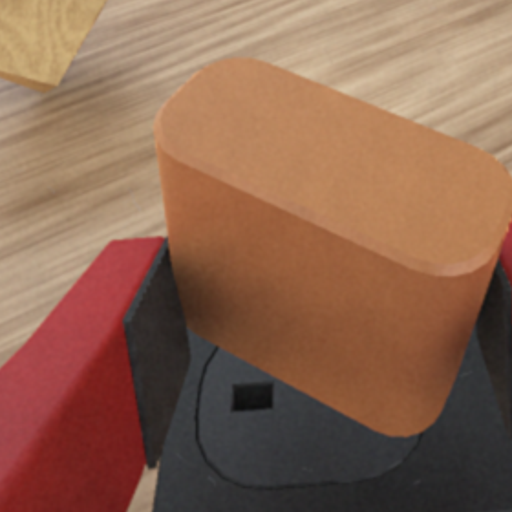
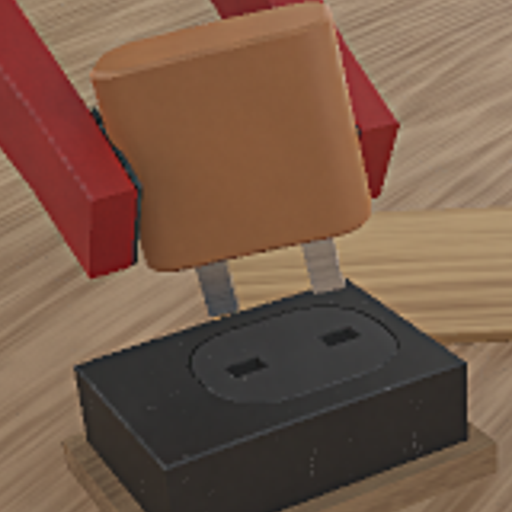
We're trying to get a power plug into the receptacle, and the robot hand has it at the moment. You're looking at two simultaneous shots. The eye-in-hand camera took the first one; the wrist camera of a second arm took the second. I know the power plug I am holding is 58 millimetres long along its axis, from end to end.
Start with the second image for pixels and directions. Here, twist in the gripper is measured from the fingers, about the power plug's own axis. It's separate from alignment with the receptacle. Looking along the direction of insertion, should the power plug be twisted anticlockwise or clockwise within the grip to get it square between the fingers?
anticlockwise

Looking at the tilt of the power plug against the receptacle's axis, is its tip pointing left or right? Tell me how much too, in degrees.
9 deg right

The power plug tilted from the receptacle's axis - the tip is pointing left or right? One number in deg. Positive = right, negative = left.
9

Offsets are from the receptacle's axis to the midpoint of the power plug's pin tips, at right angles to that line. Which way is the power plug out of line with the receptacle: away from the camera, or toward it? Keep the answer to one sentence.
It is out of line away from the camera.

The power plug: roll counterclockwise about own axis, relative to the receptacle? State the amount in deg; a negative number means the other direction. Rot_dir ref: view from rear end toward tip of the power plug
-30

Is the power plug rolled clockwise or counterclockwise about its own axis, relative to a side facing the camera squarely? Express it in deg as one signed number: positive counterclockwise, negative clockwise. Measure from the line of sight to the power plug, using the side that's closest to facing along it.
-9

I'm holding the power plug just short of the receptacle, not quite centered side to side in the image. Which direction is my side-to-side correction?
Rightward.

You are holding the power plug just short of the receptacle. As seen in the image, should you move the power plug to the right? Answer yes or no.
Yes

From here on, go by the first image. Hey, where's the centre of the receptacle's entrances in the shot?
(311, 391)

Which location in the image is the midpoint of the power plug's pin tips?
(311, 374)

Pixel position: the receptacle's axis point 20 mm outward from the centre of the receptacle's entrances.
(299, 328)

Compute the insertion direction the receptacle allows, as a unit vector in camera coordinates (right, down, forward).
[0.07, 0.78, 0.62]

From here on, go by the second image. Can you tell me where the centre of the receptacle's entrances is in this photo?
(293, 351)

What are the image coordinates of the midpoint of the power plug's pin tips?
(277, 300)

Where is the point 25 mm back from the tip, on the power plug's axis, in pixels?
(248, 190)

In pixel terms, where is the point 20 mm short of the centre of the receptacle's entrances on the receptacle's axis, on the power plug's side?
(286, 264)

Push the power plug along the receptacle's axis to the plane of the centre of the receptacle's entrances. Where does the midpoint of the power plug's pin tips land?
(280, 346)

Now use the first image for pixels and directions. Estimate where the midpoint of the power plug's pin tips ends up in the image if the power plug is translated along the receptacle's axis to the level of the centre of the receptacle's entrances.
(317, 407)
